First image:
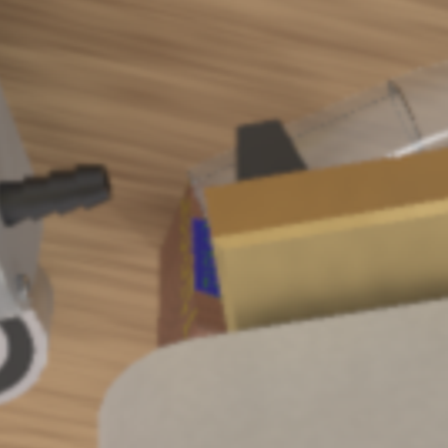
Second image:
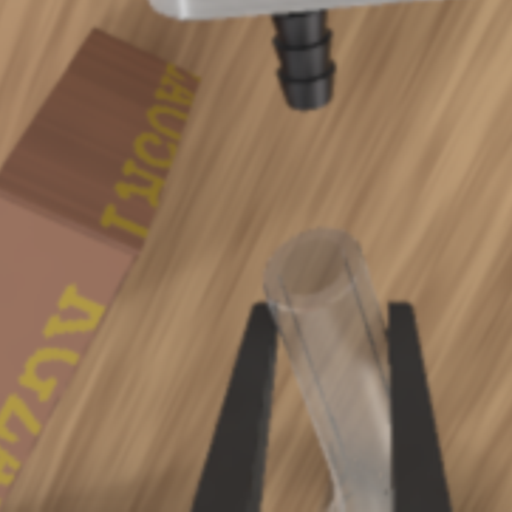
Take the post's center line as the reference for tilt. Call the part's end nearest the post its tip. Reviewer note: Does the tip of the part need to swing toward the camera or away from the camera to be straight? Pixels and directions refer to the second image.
The tip needs to swing 7.2° away from the camera.

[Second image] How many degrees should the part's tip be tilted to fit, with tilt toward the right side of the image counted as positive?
9.4°

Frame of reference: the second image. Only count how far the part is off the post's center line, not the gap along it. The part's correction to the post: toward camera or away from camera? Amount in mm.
Away from camera, 12.0 mm.

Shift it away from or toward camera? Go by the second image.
Away

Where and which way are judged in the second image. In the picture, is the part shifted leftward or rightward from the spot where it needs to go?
It's shifted leftward.
